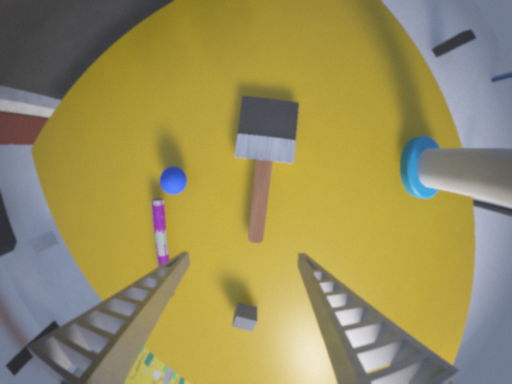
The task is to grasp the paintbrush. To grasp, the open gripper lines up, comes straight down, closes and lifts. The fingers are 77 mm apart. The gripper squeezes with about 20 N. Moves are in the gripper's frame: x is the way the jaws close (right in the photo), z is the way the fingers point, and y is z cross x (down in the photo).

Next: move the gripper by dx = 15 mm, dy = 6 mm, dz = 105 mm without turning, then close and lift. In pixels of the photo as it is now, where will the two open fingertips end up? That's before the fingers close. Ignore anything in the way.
[228, 224] and [292, 223]

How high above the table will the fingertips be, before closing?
3 mm

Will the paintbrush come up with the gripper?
Yes

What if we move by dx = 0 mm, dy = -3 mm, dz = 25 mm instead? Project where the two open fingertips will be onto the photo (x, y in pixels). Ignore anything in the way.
[198, 241] and [292, 241]

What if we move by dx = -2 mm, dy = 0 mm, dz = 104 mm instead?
[215, 219] and [279, 219]

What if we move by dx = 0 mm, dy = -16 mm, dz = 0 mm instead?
[187, 237] and [299, 237]

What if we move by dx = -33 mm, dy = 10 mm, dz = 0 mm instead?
[153, 266] and [251, 273]
